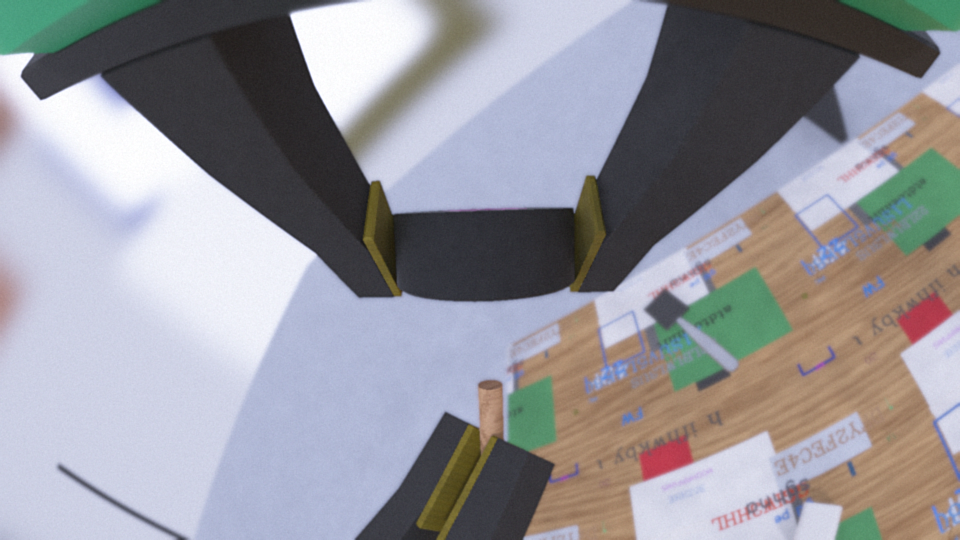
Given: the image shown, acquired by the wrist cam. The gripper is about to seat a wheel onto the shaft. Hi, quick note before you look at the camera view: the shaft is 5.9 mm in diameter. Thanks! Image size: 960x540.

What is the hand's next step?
Shift the wheel 5.1 mm toward the camera. Then push it straight on.
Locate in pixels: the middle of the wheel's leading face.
(486, 282)
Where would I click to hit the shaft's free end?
(490, 384)
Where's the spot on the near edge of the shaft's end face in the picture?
(490, 389)
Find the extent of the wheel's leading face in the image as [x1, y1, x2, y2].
[398, 269, 574, 303]
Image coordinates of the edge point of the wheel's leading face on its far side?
(485, 269)
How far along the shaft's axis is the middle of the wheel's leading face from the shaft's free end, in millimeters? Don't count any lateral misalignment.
23.0 mm
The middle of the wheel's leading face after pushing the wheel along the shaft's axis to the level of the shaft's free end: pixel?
(489, 375)
